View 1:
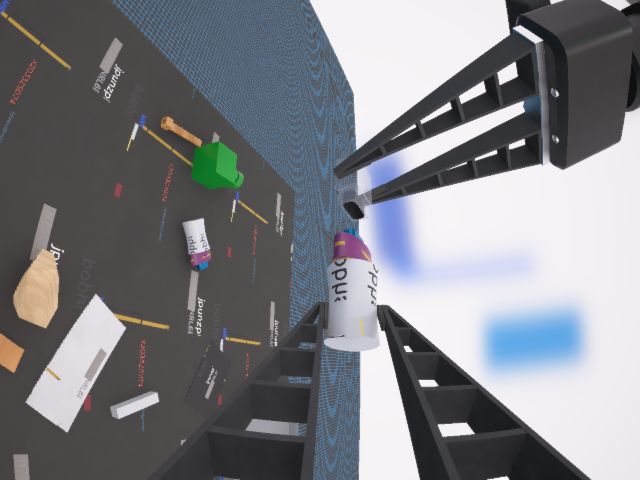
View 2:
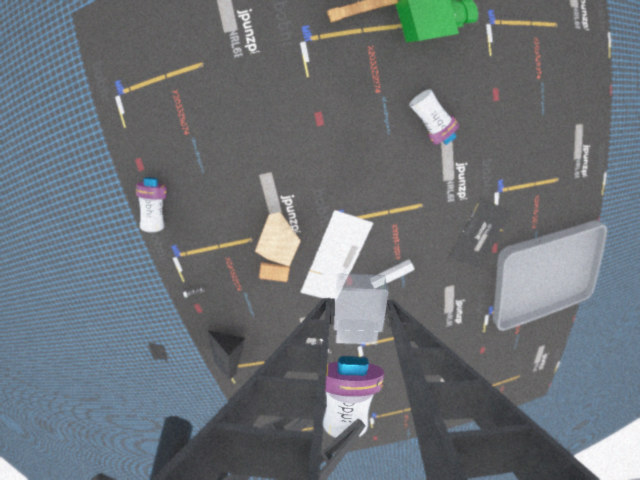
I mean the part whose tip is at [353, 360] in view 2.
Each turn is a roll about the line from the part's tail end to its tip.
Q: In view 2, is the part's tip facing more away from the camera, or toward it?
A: toward
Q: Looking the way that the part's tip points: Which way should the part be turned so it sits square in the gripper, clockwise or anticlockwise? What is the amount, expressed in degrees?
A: 28.0° clockwise
